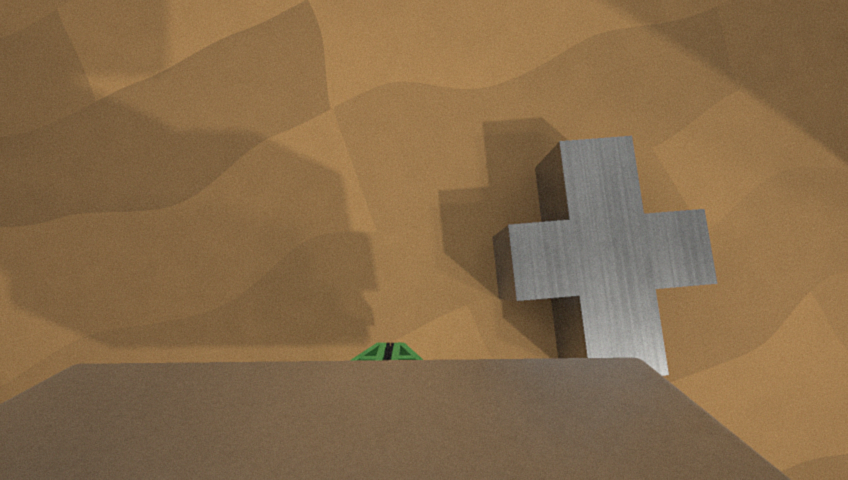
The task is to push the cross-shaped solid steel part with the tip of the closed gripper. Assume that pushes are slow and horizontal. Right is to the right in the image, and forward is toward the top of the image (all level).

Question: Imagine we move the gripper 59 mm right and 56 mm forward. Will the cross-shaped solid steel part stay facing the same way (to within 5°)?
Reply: No.

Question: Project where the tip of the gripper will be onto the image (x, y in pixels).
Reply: [555, 190]
